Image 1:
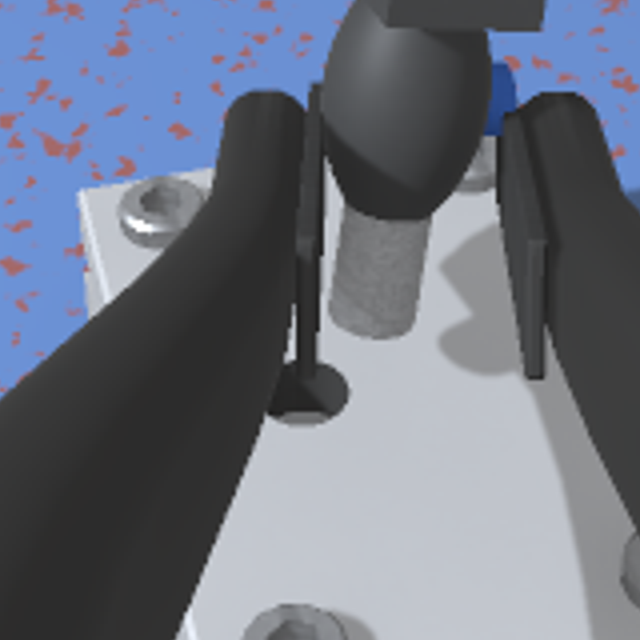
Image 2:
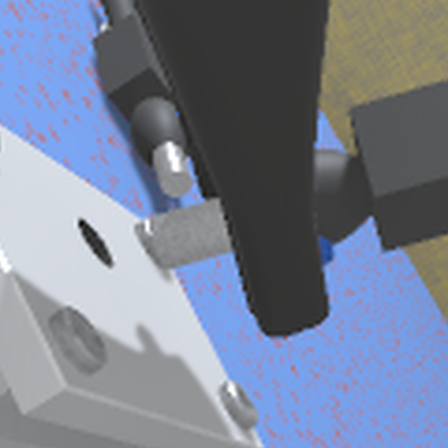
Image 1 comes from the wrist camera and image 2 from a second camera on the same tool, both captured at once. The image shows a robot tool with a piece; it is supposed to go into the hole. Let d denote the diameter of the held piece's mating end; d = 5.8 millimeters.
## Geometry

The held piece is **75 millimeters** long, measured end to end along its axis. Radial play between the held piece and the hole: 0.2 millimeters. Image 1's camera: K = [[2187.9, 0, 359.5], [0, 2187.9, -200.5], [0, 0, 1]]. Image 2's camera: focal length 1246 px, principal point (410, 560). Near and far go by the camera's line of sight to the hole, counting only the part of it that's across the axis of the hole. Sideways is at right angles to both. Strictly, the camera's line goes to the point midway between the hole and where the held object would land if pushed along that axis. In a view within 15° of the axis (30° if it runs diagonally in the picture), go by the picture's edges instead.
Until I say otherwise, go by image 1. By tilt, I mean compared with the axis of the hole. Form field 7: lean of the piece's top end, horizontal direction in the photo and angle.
Right, 8.3°
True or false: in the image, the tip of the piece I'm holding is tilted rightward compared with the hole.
False
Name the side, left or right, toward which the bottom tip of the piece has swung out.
left
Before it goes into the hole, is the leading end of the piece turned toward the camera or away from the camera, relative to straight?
toward
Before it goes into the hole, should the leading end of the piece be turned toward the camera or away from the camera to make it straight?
away
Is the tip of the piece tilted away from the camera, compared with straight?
No
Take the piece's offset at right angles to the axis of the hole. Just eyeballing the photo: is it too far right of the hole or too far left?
It's too far right.
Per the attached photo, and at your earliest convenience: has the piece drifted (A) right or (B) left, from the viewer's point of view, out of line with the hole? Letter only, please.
A
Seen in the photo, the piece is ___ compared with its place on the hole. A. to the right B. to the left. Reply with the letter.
A
